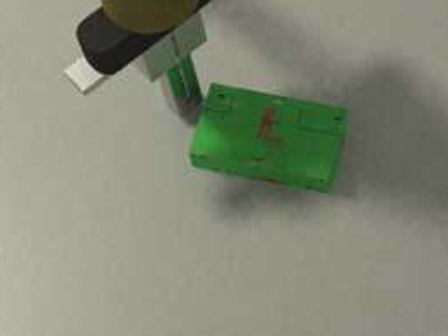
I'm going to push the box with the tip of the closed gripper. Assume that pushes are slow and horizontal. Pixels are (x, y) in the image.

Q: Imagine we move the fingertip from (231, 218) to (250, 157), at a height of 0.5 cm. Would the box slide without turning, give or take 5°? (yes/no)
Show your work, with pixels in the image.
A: In the image, it goes mostly up.
The center of mass is at (270, 137).
The push's line passes left of the center of mass.
Pushing up, left of the center of mass, turns it clockwise.
Answer: no
